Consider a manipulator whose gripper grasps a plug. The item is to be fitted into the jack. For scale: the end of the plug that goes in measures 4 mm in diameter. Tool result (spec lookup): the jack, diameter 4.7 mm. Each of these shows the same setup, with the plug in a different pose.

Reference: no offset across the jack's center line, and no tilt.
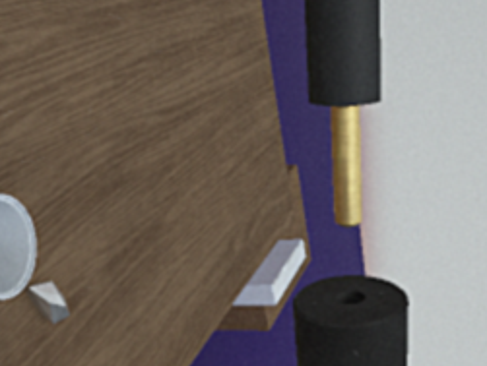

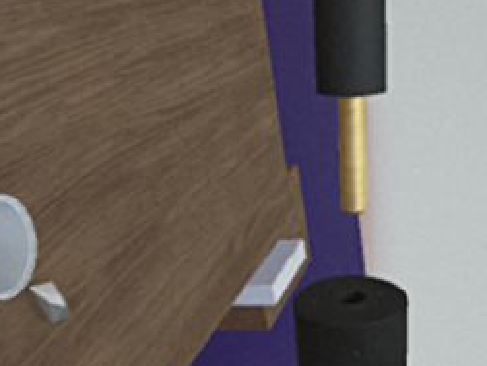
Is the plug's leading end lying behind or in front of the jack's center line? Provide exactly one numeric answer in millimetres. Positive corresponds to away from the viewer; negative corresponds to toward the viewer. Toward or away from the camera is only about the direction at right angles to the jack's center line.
+3.5
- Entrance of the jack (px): [350, 297]

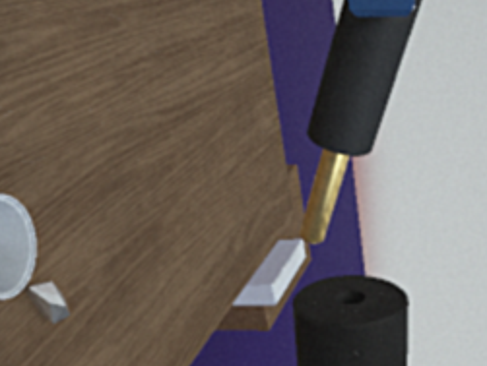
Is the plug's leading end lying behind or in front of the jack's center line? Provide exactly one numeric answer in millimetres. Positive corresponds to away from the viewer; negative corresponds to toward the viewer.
+8.8
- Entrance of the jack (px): [350, 297]

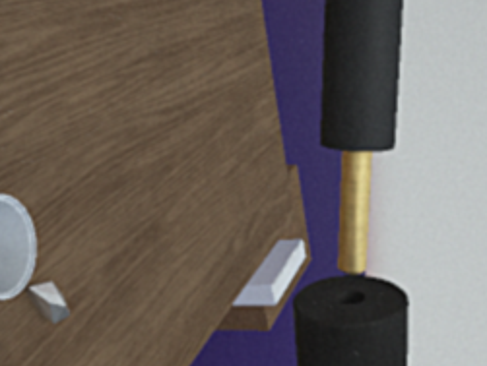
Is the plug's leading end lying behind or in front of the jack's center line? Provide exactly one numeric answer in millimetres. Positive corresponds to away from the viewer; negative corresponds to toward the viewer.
-4.8
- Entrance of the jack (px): [350, 297]

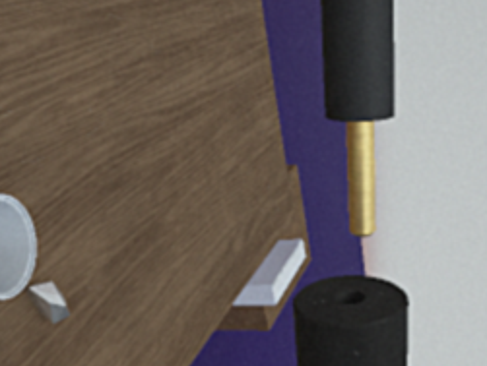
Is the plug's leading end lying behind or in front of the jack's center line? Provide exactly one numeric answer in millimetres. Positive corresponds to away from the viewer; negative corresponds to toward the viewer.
+3.3
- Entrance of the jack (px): [350, 297]
